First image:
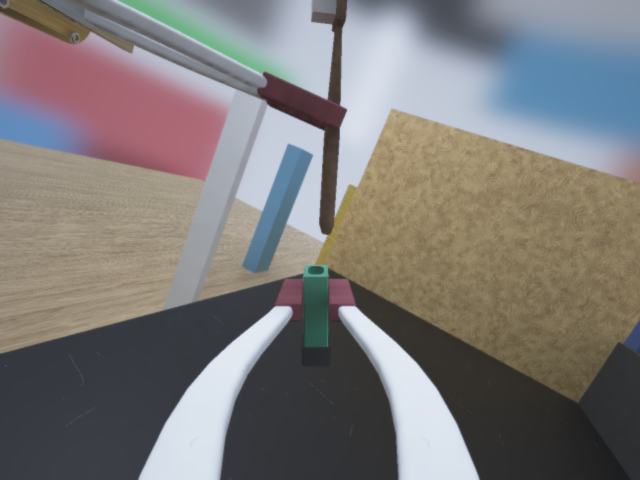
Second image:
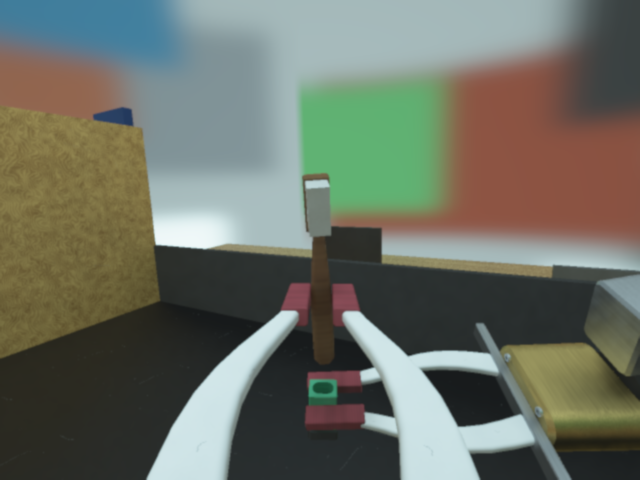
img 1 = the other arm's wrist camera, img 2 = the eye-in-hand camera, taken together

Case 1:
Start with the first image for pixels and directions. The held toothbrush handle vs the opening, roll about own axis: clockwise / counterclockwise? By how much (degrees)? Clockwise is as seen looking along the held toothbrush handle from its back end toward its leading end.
7° counterclockwise

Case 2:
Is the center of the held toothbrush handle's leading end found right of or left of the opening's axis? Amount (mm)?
4.6 mm right

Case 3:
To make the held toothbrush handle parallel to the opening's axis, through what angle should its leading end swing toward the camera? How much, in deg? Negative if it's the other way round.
-2

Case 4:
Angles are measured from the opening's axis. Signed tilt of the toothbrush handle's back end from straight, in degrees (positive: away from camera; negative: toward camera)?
+2°

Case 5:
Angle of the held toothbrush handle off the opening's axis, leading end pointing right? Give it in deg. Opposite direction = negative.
-3

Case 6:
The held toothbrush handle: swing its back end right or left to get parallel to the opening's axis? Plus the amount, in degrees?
3° left

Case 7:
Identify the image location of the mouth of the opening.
(315, 270)

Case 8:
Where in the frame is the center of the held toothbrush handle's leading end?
(325, 233)

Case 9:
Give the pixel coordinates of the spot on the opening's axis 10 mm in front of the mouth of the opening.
(315, 249)

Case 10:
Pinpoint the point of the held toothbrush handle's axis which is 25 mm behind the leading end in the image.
(329, 178)

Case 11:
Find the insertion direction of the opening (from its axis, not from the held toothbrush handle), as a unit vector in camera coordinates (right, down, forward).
[0.00, 0.97, 0.24]

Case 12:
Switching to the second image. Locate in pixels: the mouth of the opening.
(323, 387)

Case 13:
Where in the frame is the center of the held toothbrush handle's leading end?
(324, 361)

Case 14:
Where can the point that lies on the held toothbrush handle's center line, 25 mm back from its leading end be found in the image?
(323, 329)

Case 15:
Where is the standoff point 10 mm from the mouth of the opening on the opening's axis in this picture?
(323, 377)

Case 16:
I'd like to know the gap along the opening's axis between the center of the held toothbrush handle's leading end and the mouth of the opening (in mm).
18.1

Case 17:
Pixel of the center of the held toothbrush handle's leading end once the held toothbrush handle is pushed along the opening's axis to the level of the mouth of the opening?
(324, 380)

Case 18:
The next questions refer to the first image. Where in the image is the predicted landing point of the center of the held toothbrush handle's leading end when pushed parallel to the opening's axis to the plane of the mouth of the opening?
(325, 270)

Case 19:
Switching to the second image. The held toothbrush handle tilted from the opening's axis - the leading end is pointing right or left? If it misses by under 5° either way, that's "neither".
neither

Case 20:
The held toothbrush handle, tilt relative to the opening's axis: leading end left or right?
Right
